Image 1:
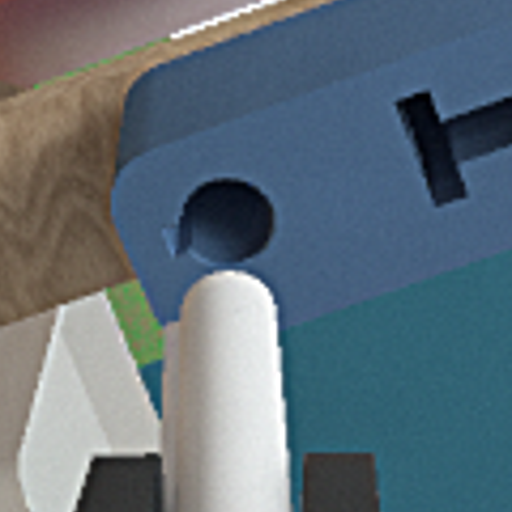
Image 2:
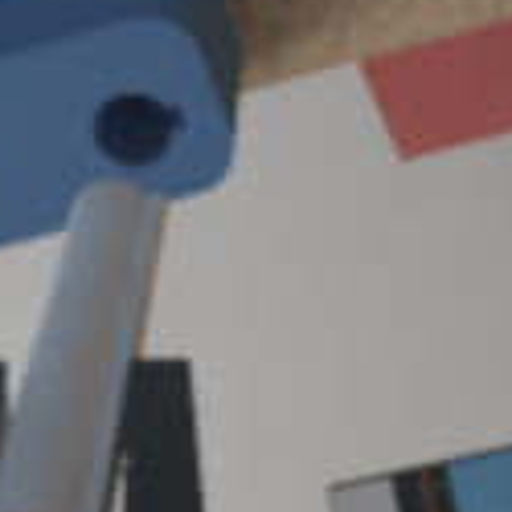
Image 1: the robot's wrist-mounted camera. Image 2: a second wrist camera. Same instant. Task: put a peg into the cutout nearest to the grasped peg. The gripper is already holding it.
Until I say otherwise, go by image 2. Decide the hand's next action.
It's lined up and straight, so guide it straight in.
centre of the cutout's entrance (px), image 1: [226, 222]
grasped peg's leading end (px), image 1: [228, 314]
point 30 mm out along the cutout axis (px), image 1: [228, 325]
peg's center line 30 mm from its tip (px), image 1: [231, 445]
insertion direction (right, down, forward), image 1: [-0.03, -0.26, 0.96]
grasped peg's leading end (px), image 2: [113, 215]
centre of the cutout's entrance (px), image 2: [134, 130]
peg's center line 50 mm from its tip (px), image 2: [57, 444]
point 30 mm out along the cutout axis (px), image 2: [111, 228]
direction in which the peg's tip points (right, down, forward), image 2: [0.13, -0.32, 0.94]
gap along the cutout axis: 26.8 mm
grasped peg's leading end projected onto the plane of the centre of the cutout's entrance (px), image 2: [134, 129]
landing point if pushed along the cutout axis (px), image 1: [226, 224]
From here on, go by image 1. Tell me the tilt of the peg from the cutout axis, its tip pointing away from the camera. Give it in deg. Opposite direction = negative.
0
